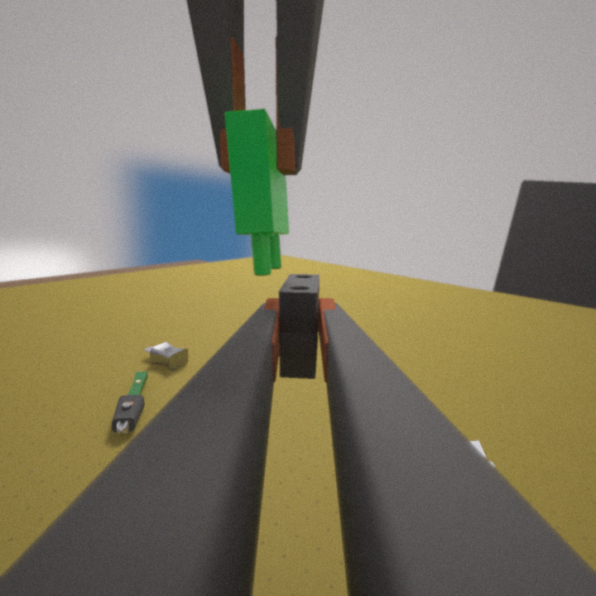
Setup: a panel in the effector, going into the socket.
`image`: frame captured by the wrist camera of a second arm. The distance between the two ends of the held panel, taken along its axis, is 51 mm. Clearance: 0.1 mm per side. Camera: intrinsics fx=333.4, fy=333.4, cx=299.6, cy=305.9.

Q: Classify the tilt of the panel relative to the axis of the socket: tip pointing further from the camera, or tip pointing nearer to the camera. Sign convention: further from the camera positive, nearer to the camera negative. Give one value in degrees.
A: -4
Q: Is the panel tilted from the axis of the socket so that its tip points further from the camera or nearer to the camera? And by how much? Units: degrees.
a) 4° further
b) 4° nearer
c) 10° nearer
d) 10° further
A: b
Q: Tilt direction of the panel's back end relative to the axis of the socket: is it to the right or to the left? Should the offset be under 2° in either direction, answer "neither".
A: Left
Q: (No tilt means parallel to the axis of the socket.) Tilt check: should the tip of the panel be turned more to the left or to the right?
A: left
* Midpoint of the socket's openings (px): (301, 281)
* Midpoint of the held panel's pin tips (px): (269, 271)
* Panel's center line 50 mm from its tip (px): (259, 132)
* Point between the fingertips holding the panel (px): (261, 173)
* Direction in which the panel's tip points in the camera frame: [0.05, 0.98, 0.20]
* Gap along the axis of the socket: 4.4 mm
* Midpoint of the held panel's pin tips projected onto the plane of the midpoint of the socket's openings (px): (269, 283)
